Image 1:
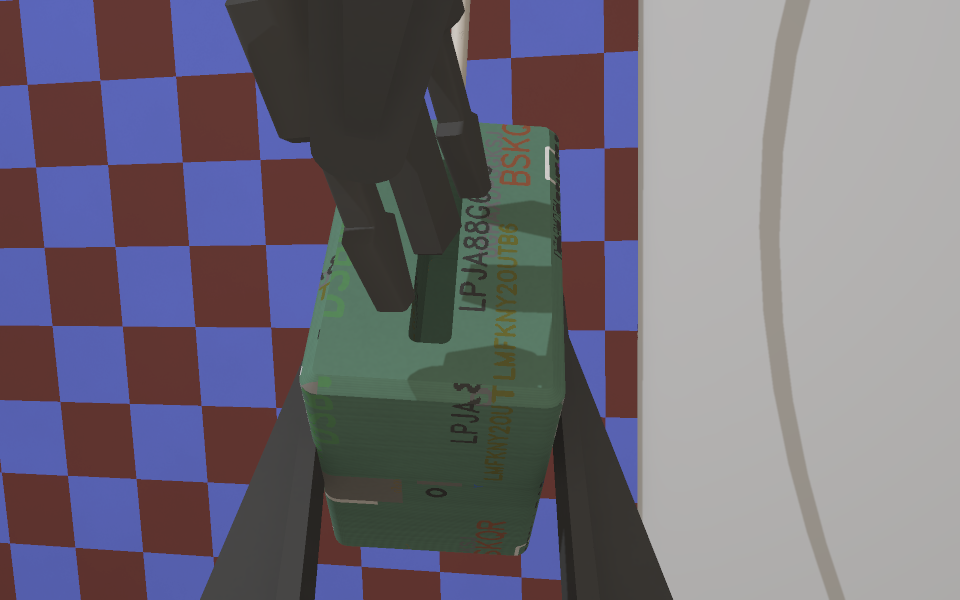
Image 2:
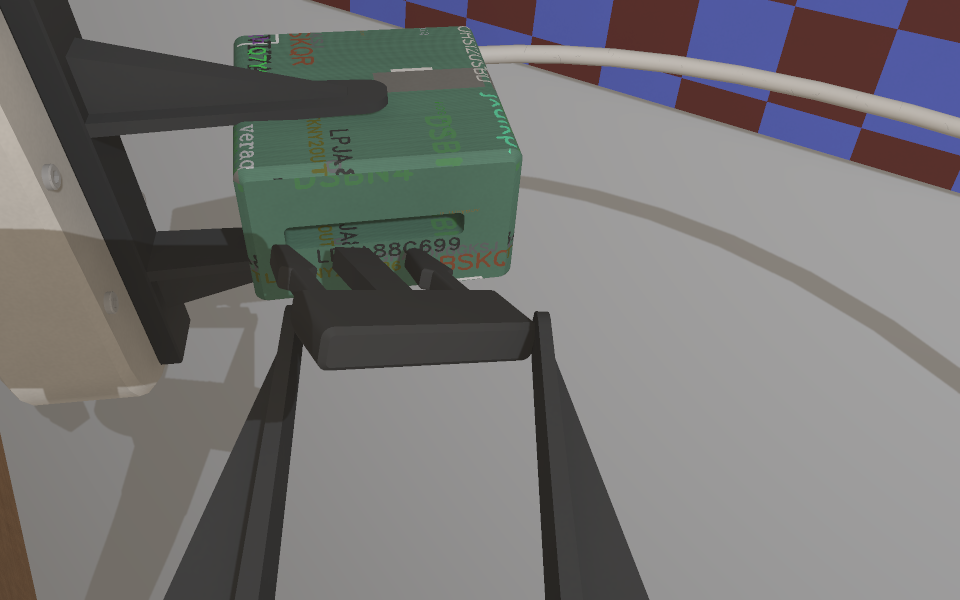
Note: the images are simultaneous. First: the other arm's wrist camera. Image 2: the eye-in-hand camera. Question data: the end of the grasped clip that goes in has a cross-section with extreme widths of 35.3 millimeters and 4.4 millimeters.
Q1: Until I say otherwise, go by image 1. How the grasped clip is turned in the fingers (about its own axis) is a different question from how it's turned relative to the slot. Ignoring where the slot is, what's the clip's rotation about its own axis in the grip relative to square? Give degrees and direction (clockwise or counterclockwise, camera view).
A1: 10° clockwise
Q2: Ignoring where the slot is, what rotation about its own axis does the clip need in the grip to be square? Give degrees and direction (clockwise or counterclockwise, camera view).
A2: 10° counterclockwise
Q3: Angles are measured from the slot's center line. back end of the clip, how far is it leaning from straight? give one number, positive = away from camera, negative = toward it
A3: +18°
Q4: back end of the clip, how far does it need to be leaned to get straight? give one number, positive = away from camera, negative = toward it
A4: -18°
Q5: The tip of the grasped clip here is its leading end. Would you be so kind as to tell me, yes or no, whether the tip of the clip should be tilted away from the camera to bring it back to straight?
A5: Yes
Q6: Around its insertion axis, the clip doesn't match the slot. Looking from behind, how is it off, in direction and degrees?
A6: Clockwise by 17°
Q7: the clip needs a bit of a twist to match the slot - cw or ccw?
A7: ccw
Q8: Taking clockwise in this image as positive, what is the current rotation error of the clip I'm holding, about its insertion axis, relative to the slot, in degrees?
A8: +17°
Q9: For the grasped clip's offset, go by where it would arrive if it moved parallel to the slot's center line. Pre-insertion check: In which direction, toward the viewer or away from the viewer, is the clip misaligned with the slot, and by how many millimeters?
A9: Toward the viewer, 6 mm
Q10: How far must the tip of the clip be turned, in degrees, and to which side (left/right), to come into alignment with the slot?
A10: 16 degrees, left
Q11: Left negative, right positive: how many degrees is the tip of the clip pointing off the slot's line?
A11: 16°
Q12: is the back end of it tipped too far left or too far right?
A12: left
